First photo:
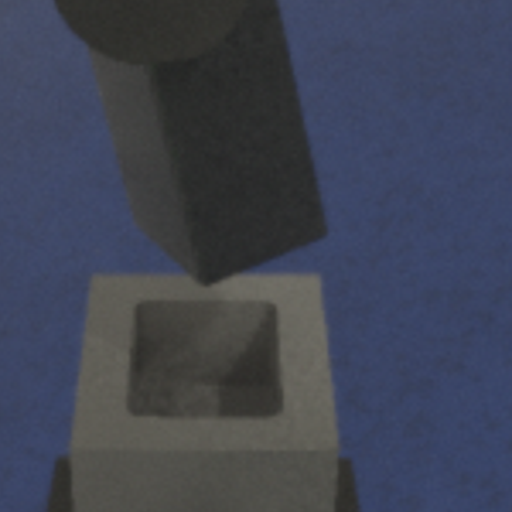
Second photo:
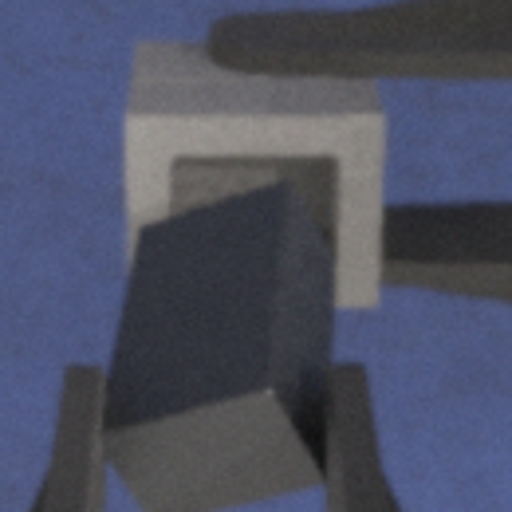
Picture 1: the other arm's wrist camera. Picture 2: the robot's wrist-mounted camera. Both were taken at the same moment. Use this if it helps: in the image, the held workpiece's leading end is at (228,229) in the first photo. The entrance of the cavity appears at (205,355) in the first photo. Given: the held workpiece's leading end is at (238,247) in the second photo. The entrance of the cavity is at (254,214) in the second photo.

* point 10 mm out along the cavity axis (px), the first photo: (206,257)
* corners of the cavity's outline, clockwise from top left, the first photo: (134,299), (276,300), (284,417), (125,416)
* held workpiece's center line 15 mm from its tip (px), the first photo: (187,61)
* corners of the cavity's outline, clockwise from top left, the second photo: (168,155), (341,154), (338,271), (169,272)
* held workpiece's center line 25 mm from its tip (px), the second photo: (213,436)
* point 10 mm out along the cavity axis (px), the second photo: (257,257)
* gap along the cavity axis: 11.6 mm
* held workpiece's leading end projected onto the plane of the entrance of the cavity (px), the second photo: (236,198)
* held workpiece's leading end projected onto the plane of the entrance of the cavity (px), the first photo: (225,343)
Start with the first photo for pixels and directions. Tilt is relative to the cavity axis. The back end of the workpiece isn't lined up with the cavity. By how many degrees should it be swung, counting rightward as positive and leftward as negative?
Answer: +13°
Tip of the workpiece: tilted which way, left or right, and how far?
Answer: 13° to the right
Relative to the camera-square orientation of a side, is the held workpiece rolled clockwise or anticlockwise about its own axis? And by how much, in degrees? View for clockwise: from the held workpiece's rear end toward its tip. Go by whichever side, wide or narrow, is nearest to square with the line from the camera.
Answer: anticlockwise, 19°
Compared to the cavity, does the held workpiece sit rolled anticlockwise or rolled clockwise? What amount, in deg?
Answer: anticlockwise, 25°
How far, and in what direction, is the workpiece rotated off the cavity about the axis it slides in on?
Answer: 25 degrees counterclockwise
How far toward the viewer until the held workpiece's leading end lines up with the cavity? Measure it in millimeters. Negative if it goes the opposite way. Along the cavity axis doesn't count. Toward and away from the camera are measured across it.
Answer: 1.8
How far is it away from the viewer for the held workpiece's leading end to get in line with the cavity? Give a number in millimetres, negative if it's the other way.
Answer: -1.8
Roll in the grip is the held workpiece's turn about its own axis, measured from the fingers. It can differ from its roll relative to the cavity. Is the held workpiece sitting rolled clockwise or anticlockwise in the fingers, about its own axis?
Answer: anticlockwise
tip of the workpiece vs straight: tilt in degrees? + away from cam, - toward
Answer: -5°
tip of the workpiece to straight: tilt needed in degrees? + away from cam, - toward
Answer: +5°
